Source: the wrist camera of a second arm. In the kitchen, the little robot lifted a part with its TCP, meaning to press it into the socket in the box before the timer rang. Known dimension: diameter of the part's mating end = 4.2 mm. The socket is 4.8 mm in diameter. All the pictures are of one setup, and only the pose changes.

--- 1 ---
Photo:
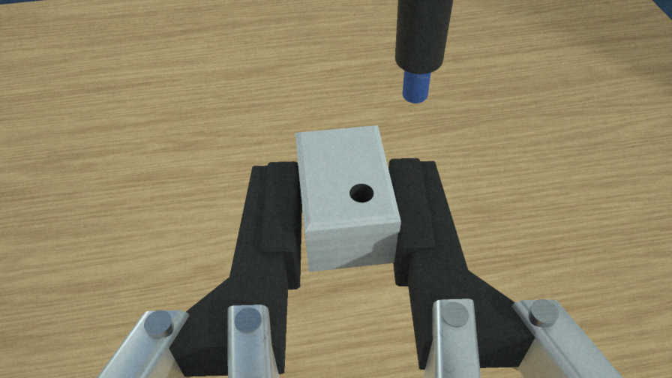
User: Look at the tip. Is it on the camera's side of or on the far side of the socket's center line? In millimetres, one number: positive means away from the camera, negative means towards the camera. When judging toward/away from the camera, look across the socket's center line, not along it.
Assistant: 4.1
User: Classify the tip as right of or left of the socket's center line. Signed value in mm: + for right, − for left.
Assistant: 7.9
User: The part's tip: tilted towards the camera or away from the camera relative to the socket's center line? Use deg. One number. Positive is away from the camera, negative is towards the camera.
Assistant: 2
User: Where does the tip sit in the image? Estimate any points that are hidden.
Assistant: [415, 95]
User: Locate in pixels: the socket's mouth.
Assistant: [361, 193]

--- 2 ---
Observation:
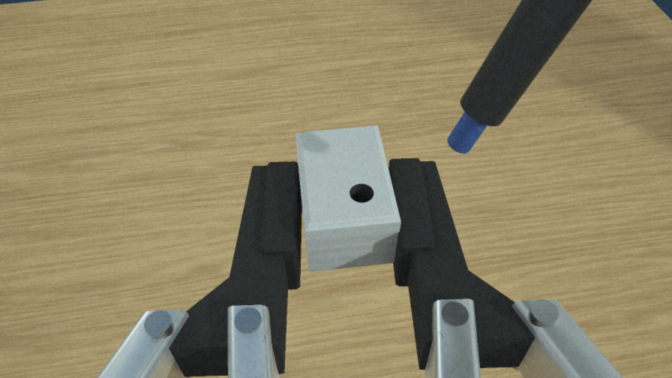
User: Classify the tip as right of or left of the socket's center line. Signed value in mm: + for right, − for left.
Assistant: 15.9
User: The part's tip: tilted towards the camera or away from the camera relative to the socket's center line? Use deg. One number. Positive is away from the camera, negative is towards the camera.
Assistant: -9
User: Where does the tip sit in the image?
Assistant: [458, 145]
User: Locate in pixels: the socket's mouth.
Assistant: [361, 193]

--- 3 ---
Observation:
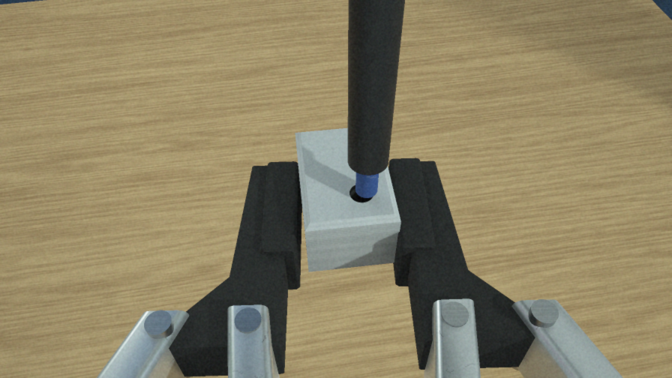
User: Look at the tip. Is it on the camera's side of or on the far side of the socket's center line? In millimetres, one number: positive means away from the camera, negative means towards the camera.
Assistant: -0.5
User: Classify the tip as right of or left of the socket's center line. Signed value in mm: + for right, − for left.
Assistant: 0.9
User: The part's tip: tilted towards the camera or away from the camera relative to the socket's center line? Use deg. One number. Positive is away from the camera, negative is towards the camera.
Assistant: -5
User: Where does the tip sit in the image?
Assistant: [366, 190]
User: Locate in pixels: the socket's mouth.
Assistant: [361, 193]
